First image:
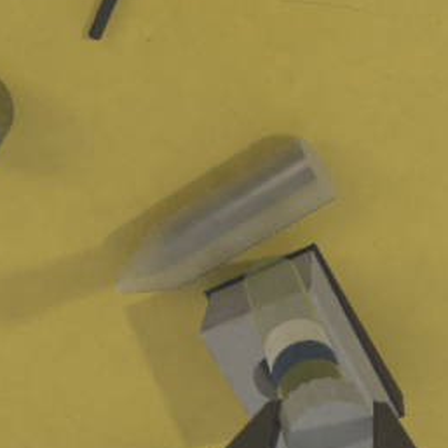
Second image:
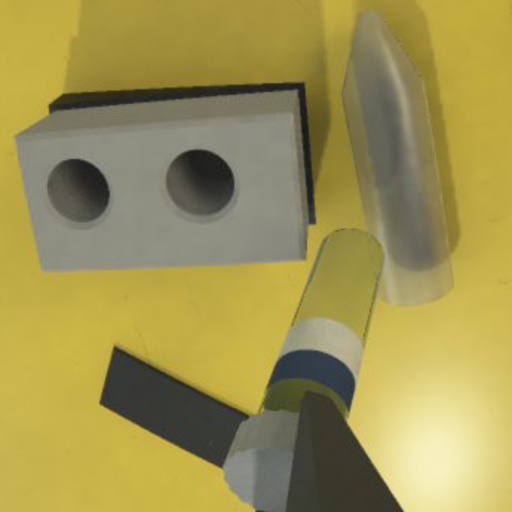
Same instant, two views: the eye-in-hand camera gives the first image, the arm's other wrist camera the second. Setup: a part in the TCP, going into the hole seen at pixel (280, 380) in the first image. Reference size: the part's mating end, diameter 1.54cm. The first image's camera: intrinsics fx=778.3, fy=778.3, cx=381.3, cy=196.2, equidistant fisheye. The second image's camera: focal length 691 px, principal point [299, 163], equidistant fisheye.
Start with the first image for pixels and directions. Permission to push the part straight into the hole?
Not yet. Swing the part's tail end 14.8 degrees left and 5.0 degrees to the near side, pivoting on its leading end. Move the part 6 mm right and 39 mm to the far side. Then guide it straight in.
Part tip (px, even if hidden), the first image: [270, 278]
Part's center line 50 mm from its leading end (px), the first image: [312, 388]
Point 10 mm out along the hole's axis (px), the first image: [278, 397]
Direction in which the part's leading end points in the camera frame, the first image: [-0.30, -0.40, 0.86]
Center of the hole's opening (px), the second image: [198, 185]
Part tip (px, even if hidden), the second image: [352, 254]
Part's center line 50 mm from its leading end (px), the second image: [304, 411]
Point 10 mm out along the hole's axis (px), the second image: [191, 198]
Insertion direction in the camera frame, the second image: [0.03, -0.29, 0.96]
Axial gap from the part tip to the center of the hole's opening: 11 mm
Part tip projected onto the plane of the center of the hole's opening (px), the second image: [350, 236]
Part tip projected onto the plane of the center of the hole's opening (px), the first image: [273, 264]

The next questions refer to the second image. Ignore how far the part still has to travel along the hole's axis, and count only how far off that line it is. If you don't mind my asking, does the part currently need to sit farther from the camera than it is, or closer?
closer

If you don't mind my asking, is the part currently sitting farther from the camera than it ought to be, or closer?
farther
